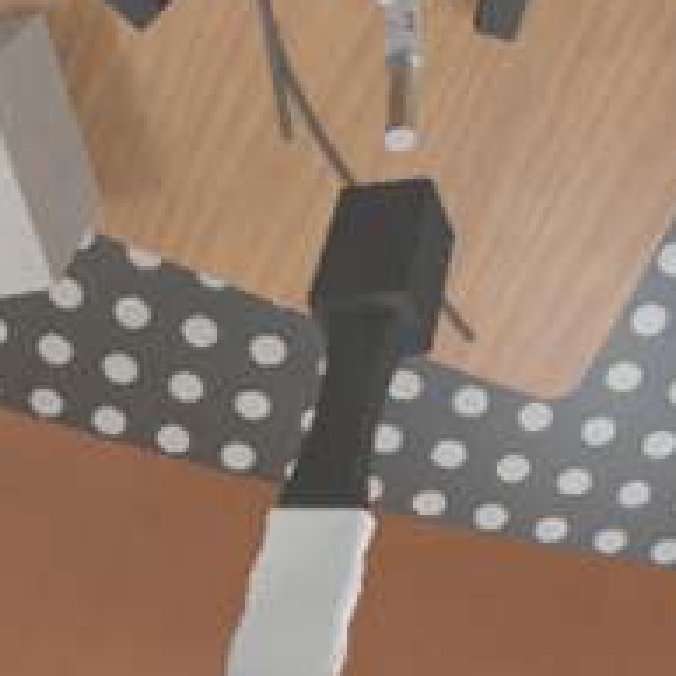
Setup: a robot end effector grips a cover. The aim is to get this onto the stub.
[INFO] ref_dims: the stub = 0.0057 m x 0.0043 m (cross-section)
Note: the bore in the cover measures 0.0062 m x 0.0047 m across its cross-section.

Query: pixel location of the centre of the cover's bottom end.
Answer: (398, 212)
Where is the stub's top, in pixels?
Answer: (400, 139)
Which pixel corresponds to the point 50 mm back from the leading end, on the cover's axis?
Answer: (332, 475)
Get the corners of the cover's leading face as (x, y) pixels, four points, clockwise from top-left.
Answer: (338, 185), (432, 174), (457, 238), (367, 247)
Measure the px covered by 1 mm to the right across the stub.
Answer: 5.4
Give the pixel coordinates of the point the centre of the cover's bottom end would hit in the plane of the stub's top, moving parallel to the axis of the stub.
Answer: (400, 138)
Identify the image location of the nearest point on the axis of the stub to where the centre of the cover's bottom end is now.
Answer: (398, 213)
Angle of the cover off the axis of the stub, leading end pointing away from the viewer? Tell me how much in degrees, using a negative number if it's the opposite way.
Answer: -20
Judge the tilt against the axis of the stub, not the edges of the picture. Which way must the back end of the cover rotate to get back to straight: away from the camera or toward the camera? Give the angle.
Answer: Toward the camera, 20°
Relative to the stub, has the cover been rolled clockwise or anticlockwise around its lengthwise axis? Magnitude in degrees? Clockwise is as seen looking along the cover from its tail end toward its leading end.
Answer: 0°
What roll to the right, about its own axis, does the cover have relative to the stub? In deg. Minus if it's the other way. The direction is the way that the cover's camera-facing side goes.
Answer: 0
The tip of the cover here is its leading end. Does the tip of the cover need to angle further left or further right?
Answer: Further left
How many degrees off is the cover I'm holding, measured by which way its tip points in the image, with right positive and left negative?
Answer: 9°
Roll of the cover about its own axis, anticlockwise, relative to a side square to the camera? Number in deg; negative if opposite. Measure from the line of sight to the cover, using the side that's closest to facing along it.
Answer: 28
